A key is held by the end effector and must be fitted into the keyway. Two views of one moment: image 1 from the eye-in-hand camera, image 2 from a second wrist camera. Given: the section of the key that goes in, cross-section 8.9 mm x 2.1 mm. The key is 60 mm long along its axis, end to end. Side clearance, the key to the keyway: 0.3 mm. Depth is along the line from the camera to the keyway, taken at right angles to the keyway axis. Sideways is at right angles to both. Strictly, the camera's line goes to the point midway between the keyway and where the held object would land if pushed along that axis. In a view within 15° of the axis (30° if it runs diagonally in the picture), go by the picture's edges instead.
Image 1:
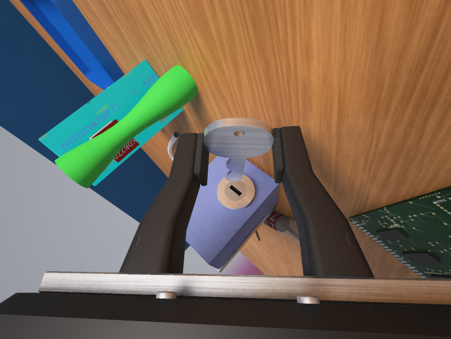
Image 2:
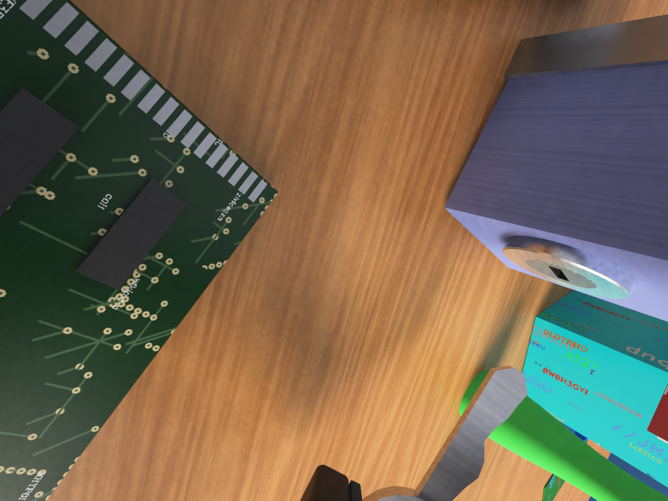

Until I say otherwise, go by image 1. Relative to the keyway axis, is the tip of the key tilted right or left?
left
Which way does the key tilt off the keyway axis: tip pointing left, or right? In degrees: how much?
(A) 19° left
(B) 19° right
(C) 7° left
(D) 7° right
C
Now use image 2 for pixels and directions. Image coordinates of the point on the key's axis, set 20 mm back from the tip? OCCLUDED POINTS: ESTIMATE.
(468, 448)
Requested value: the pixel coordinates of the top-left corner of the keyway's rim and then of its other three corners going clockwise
(548, 265), (560, 269), (569, 281), (557, 277)
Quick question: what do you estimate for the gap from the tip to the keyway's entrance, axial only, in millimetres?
24.3
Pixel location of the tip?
(516, 370)
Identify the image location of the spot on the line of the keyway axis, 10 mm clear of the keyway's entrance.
(539, 311)
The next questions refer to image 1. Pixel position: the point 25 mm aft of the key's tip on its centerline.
(235, 162)
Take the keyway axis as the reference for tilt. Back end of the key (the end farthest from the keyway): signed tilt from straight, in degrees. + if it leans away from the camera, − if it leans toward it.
-8°
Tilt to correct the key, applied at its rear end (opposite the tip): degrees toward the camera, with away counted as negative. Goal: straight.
-8°
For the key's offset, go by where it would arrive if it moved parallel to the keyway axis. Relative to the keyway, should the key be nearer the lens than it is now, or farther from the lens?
Farther
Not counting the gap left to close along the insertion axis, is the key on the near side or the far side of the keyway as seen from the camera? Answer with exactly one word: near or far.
near
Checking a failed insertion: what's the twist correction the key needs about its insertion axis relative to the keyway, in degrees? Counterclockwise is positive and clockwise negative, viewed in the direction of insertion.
-42°
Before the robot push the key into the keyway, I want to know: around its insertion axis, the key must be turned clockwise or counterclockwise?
Clockwise
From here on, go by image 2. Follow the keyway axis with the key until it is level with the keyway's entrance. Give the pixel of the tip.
(565, 272)
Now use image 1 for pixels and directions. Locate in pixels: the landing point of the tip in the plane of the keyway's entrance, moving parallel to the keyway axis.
(237, 195)
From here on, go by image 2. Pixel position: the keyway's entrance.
(559, 273)
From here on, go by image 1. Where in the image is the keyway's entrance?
(235, 190)
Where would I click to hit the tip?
(233, 179)
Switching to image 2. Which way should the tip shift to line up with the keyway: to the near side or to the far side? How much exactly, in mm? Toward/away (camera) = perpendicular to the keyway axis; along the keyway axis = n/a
3.6 mm to the far side
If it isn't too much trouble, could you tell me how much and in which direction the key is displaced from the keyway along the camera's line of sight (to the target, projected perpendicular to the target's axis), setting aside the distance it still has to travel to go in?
3.6 mm toward the camera
